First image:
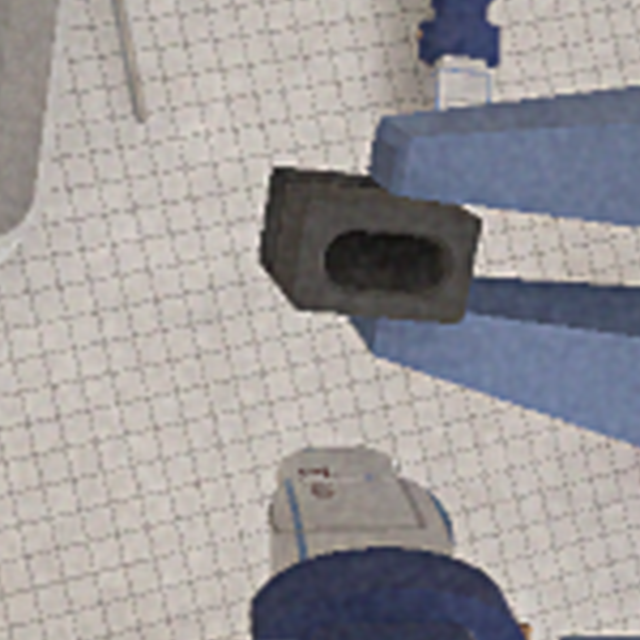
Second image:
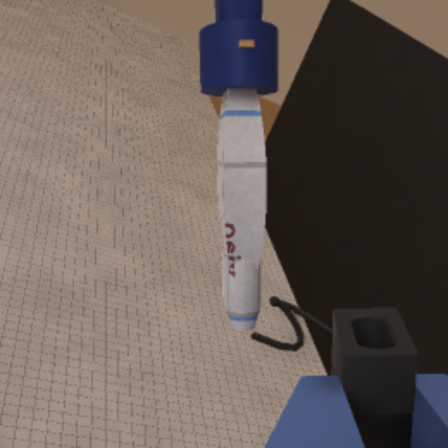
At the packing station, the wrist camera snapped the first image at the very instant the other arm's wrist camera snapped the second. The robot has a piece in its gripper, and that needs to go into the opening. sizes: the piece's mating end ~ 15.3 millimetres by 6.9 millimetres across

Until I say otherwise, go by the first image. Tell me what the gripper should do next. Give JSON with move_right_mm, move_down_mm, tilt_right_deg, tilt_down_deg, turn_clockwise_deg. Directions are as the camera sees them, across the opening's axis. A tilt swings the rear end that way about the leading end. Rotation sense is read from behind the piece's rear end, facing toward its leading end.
{"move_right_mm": 5.6, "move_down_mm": -25.7, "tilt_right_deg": 8, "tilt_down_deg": 2, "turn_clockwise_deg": 8}
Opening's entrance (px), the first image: [386, 263]
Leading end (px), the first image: [333, 463]
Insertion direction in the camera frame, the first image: [-0.11, -0.37, 0.92]
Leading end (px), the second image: [241, 323]
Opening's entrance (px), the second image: [372, 329]
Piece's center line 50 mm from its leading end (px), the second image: [238, 59]
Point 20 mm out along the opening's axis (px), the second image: [376, 232]
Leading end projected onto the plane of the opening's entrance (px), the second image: [241, 327]
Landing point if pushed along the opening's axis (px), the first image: [331, 461]

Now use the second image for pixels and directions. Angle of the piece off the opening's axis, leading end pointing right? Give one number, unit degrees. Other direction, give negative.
-1
